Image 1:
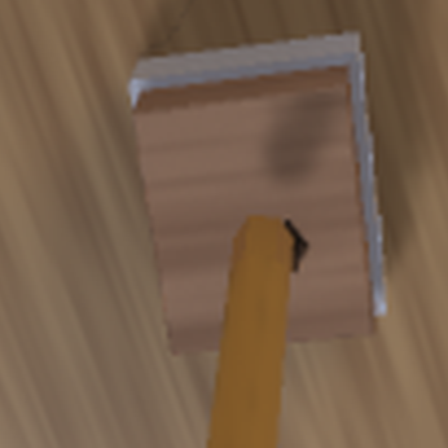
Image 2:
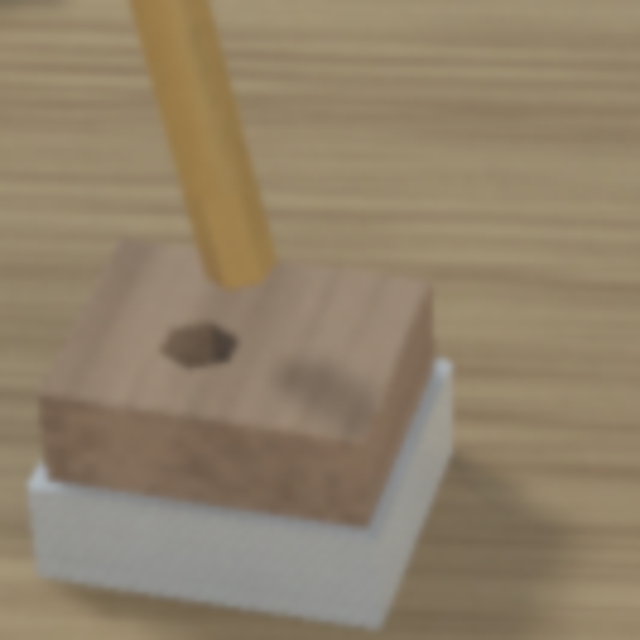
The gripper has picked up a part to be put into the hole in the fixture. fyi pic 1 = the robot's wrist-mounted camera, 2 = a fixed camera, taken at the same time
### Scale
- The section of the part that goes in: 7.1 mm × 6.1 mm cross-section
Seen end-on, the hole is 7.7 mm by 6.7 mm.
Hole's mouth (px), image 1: [276, 248]
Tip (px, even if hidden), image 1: [263, 237]
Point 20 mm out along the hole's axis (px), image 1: [267, 306]
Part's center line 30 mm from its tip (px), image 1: [248, 382]
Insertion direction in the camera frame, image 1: [0.10, -0.43, 0.90]
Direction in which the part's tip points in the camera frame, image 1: [0.09, -0.60, 0.79]
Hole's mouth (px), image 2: [200, 344]
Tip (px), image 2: [242, 273]
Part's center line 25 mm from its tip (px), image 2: [178, 36]
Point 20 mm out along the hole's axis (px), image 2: [188, 166]
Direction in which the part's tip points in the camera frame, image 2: [0.20, 0.72, 0.67]
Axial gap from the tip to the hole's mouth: 9 mm
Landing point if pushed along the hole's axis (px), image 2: [247, 347]
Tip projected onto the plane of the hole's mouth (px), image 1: [267, 214]
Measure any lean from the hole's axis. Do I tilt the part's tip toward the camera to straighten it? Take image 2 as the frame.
No.
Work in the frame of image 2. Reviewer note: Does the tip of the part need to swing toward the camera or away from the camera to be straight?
The tip needs to swing 5° away from the camera.
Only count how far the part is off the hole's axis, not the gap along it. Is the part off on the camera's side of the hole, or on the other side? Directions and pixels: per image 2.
the camera's side
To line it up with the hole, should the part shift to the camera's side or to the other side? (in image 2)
the other side
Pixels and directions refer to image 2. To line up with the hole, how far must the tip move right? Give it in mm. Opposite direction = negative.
-4
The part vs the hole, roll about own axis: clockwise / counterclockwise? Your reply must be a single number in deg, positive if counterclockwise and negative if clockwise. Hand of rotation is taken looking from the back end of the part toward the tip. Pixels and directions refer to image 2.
-9
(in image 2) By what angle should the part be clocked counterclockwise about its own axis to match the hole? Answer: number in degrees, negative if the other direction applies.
9
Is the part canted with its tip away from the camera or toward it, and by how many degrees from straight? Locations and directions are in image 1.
Tip toward the camera, 11°
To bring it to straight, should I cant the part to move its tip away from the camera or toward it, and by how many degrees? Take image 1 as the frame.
Tip away from the camera, 11°
